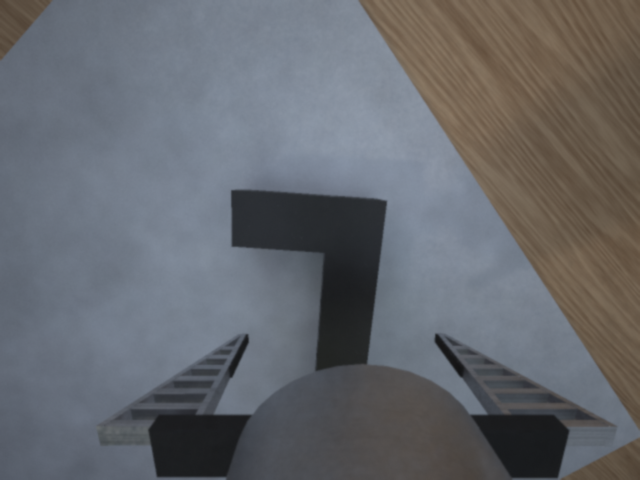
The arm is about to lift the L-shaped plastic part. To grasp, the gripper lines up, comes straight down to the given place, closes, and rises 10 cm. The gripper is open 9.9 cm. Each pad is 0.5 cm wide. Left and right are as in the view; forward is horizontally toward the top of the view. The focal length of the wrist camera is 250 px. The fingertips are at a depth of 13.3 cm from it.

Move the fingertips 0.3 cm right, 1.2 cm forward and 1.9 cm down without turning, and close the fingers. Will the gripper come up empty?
No.
